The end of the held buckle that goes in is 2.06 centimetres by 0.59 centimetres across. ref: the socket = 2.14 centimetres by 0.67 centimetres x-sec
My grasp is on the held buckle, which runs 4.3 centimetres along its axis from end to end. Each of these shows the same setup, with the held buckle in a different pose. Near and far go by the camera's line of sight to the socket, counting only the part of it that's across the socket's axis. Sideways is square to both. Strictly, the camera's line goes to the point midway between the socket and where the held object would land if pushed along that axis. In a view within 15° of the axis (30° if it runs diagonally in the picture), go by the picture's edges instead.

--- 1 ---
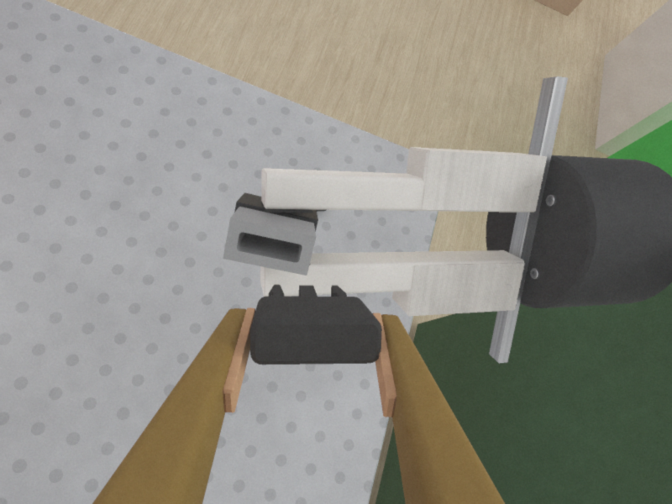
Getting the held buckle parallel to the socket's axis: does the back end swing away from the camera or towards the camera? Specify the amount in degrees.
away, 10°
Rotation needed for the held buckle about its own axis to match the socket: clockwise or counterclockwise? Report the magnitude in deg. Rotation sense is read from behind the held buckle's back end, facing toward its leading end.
clockwise, 11°
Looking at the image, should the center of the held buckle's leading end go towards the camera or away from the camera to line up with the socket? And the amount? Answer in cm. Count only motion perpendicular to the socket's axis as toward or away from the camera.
towards, 0.6 cm
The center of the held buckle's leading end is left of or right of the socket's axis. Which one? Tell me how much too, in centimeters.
right, 1.2 cm

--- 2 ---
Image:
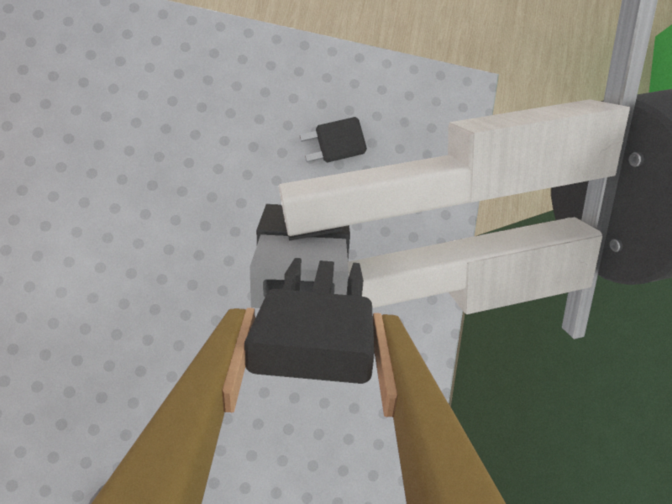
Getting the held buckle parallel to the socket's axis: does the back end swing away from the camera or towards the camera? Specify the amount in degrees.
away, 5°
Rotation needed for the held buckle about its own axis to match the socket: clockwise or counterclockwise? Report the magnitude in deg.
0°
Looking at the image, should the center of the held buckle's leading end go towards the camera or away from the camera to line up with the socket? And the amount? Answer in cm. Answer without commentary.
away, 1.0 cm
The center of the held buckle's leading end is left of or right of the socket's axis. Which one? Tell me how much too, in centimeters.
right, 0.8 cm

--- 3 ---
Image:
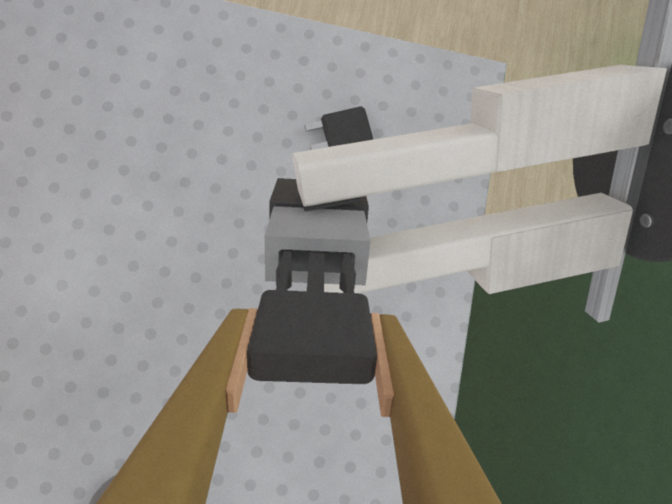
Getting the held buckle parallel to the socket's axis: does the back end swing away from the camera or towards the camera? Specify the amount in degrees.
0°
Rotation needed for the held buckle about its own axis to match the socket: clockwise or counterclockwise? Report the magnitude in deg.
0°
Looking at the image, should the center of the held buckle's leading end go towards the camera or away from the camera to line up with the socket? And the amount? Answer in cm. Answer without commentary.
0.0 cm
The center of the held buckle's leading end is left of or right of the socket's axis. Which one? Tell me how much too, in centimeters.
0.0 cm

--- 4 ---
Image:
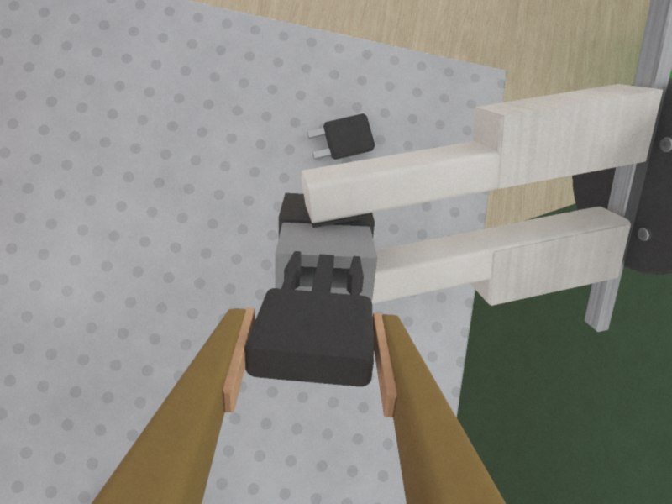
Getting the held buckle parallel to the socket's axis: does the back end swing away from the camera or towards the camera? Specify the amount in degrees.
0°
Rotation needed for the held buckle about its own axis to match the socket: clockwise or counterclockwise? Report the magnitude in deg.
0°
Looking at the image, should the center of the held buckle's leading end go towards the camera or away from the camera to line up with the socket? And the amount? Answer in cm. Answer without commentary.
away, 0.6 cm
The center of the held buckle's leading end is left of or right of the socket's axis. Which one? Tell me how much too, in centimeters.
0.0 cm

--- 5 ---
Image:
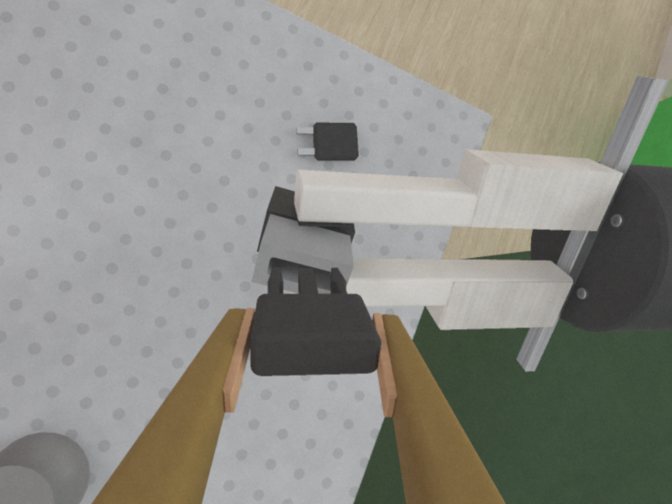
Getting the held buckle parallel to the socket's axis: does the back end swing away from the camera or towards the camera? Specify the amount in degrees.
away, 10°
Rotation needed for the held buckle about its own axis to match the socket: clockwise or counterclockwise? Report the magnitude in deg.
clockwise, 13°
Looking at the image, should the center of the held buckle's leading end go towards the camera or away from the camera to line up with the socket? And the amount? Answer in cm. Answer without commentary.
away, 0.5 cm
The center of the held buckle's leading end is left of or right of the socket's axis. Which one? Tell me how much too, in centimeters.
right, 0.1 cm

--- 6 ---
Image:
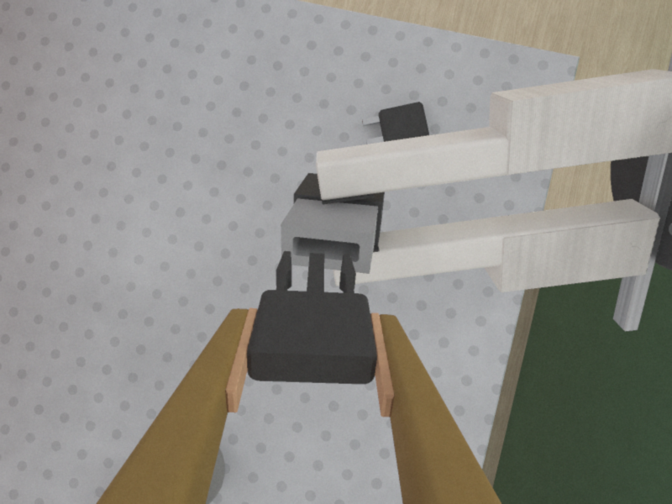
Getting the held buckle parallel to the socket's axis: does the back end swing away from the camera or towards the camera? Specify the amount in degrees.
away, 4°
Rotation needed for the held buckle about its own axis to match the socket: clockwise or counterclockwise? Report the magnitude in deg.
counterclockwise, 1°
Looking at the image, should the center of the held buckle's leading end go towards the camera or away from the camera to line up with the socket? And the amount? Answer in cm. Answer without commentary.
away, 0.4 cm

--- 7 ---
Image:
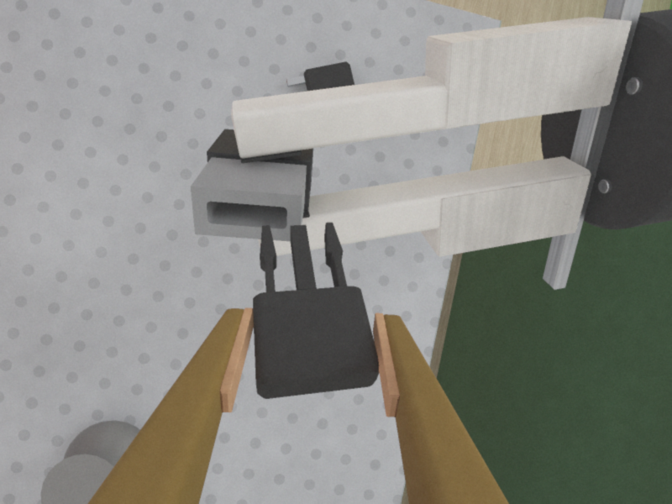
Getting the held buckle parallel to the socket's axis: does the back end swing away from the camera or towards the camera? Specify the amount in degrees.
towards, 13°
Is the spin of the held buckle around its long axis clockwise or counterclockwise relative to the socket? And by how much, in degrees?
counterclockwise, 2°
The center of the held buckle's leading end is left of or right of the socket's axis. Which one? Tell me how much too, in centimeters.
right, 1.4 cm

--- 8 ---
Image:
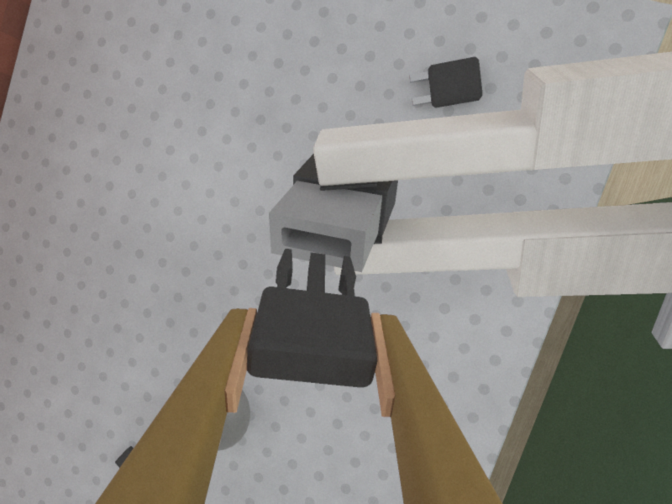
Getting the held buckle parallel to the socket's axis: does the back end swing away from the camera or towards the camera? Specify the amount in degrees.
away, 15°
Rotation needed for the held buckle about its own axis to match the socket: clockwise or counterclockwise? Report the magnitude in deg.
counterclockwise, 5°
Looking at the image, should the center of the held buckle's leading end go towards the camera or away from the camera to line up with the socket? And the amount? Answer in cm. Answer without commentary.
0.0 cm
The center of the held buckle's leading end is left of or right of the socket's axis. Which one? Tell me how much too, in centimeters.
right, 0.3 cm
